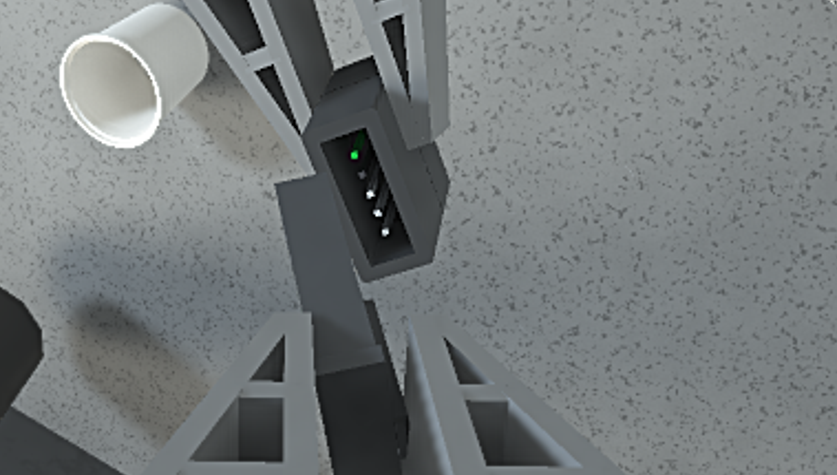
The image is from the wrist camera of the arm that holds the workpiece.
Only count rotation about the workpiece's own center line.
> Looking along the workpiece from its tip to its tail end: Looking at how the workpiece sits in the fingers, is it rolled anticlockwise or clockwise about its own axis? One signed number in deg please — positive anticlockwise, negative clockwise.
-11
